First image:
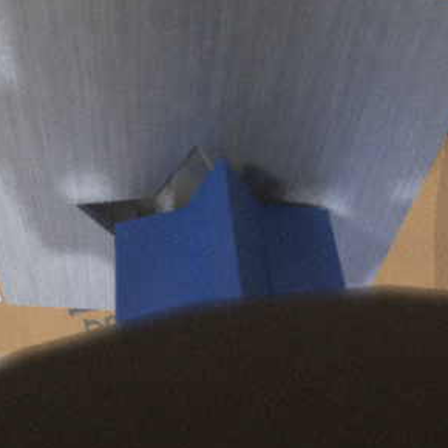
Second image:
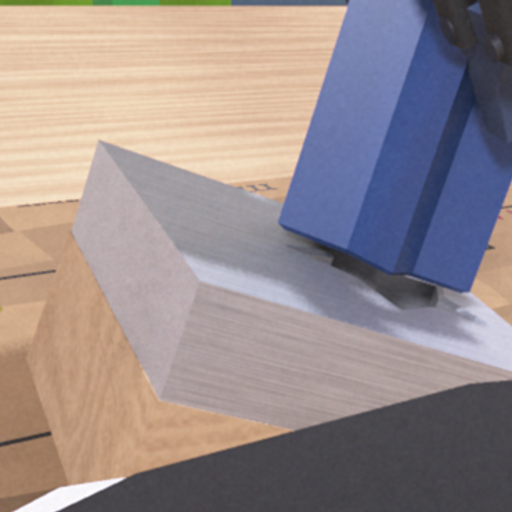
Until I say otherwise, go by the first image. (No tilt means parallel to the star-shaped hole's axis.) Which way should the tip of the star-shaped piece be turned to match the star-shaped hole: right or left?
Right
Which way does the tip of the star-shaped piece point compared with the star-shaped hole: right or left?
Left
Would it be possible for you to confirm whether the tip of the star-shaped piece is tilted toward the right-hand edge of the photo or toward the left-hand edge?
It is tilted toward the left-hand edge.
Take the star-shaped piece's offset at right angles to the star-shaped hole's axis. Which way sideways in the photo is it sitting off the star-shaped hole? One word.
right
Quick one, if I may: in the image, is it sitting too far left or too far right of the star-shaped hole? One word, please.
right
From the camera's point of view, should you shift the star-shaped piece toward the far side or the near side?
The far side
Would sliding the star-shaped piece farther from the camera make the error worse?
No
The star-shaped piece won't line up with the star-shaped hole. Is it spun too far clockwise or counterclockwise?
It's spun 5° too far counterclockwise.
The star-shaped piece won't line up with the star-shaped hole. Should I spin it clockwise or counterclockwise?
Spin it 5° clockwise.
